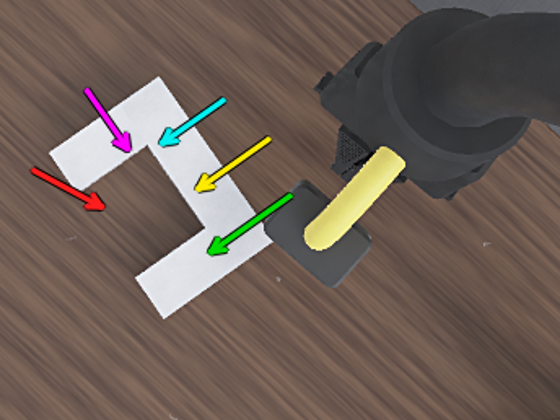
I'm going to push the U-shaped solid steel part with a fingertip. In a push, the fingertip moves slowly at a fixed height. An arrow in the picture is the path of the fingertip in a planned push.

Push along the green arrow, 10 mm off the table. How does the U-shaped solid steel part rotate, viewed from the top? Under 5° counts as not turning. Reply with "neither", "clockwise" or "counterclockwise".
clockwise
